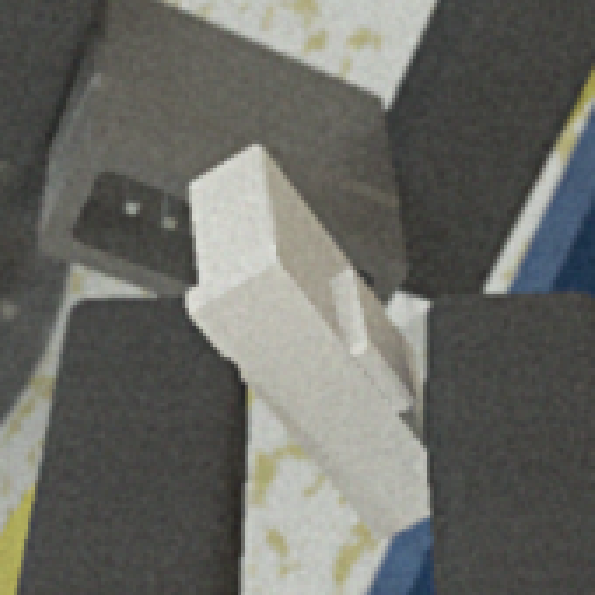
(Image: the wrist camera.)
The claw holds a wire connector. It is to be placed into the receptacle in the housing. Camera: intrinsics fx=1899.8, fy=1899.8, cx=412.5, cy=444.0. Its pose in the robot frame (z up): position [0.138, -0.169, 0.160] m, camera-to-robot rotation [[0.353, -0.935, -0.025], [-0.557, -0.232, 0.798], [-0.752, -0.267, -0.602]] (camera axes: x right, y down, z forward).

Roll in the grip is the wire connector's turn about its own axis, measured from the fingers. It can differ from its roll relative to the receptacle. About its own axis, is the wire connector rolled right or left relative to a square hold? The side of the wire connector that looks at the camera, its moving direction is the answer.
Left

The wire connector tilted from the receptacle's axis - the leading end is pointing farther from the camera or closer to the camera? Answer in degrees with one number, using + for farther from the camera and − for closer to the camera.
-0.2

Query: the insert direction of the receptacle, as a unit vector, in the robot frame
[0.53, 0.81, -0.25]

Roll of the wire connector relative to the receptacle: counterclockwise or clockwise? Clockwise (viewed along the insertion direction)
Clockwise

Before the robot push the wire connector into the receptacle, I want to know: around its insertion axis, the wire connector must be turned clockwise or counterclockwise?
Counterclockwise

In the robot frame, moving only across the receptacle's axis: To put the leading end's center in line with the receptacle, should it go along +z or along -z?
+z

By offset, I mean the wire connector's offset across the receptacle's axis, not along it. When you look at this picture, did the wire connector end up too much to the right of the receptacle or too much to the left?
right

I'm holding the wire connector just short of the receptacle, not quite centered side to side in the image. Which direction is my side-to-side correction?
Leftward.

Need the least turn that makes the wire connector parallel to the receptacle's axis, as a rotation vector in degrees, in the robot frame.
[-3, 1, -2]

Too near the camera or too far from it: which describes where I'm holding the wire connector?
Too near the camera.

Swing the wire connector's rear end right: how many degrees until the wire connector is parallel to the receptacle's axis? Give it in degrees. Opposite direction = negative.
-4.1

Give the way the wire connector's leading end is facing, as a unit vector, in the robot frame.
[0.50, 0.84, -0.19]
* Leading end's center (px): (305, 269)
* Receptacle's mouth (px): (225, 257)
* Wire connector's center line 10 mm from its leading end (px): (324, 366)
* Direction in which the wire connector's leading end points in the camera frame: [-0.15, -0.61, 0.78]
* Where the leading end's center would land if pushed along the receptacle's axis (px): (303, 239)
